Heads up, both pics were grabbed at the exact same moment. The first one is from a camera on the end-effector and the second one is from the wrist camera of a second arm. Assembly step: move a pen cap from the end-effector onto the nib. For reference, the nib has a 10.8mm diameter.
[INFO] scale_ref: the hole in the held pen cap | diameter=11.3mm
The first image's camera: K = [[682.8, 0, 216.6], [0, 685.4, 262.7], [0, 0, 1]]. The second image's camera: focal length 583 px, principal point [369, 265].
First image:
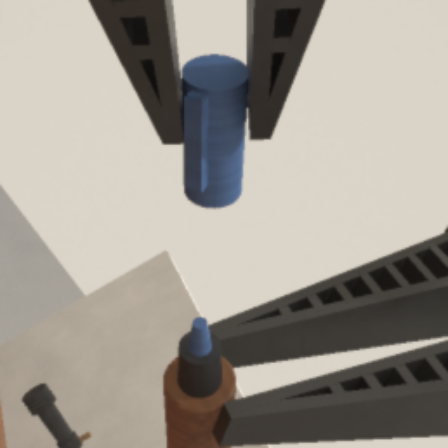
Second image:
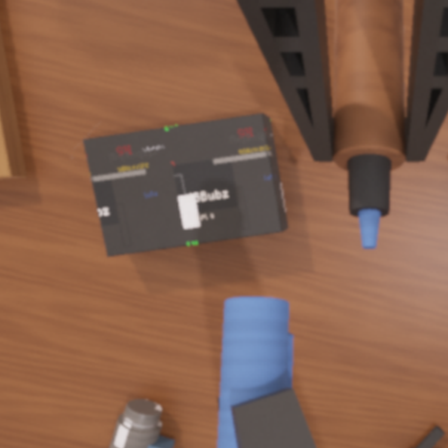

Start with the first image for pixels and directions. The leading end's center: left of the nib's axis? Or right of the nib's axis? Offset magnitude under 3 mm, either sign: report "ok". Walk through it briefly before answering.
Leading end at [212, 190], nib at [200, 322]
Gap along the axis ≈ 14.7 mm
Pushed straight on, it lands at [211, 236]
Its miss has a component of 10.5 px right
Scale that way ≈ 4.33 px/mm
Offset = 10.5 / 4.33 = 2.4 mm
Answer: ok
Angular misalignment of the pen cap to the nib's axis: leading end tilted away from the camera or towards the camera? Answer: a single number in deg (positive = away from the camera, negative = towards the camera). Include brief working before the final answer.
Leading end at [212, 190]
30 mm back along its center line: [215, 72]
If it were straight, that would be at [215, 72]
The difference has a component of 0.0 px away from the camera
At about 2.72 px/mm, that's 0.0 / 2.72 = 0.0 mm
Its back end leans asin(0.0 / 30) = 0° that way
Answer: 0
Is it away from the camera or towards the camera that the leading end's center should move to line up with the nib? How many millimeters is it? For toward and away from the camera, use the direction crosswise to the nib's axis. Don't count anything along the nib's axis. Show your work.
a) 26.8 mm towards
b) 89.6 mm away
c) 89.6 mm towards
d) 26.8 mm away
The first image: leading end at [212, 190], nib at [200, 322]
The second image: leading end at [257, 301], nib at [369, 247]
Let g be the gap along the axis, d the offset away from the first image's camera, and s the offset to the right in the first image
s ≈ 2.4 mm
In the first image it looks 30.1 mm out along the axis: 0.62 g + 0.78 d - 0.01 s = 30.1
In the second image it looks 11.2 mm out along the axis: 0.97 g - 0.1 d - 0.21 s = 11.2
Solving: g = 14.8 mm, d = 26.8 mm
Answer: a
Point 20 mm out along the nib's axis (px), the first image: [200, 258]
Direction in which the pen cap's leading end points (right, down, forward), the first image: [-0.02, 0.69, 0.73]
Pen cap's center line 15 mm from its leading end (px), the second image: [254, 374]
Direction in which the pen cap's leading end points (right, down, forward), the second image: [0.00, -0.98, 0.20]
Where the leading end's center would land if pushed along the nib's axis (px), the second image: [260, 233]
